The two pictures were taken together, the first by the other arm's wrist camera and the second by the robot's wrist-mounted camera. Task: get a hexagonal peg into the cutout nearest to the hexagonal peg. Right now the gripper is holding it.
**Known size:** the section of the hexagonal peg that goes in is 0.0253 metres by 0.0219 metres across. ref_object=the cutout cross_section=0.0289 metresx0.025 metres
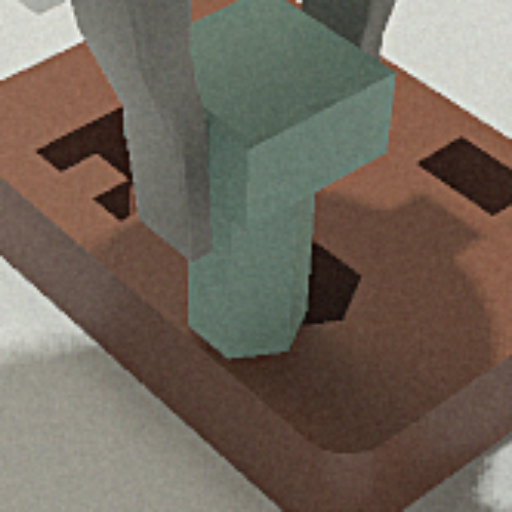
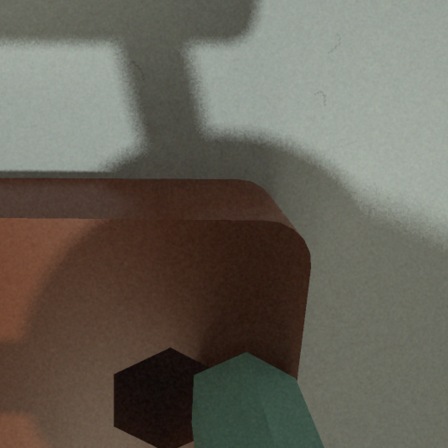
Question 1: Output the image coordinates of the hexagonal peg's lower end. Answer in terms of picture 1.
(247, 318)
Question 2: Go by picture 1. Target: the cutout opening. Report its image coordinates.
(297, 284)
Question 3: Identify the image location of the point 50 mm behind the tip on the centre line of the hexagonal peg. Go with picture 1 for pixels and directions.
(255, 129)
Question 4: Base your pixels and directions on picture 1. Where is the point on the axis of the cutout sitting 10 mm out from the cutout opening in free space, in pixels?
(298, 250)
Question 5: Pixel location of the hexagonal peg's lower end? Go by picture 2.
(242, 400)
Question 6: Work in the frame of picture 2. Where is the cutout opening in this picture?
(168, 401)
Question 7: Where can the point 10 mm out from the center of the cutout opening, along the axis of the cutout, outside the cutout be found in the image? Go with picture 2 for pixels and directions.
(171, 434)
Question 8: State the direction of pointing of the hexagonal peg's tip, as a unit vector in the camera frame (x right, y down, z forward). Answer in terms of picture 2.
[0.05, -0.31, 0.95]
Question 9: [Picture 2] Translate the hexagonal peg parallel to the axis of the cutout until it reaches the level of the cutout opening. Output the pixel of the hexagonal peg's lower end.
(240, 395)
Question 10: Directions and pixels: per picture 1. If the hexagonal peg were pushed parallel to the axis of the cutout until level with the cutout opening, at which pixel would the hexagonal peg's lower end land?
(247, 324)
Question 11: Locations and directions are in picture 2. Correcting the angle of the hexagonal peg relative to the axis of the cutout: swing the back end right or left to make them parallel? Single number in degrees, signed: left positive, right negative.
-1
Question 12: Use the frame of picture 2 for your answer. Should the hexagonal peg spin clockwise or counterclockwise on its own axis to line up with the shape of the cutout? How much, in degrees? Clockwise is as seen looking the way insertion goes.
0°
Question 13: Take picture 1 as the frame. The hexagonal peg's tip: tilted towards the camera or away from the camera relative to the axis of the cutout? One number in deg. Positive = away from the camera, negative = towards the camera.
-1
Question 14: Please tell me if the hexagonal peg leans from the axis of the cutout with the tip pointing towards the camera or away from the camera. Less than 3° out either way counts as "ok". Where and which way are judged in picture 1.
ok
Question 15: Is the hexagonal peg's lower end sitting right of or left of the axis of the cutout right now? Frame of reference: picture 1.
Left
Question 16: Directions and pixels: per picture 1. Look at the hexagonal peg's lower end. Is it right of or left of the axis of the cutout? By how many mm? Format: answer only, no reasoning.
Left, 10 mm
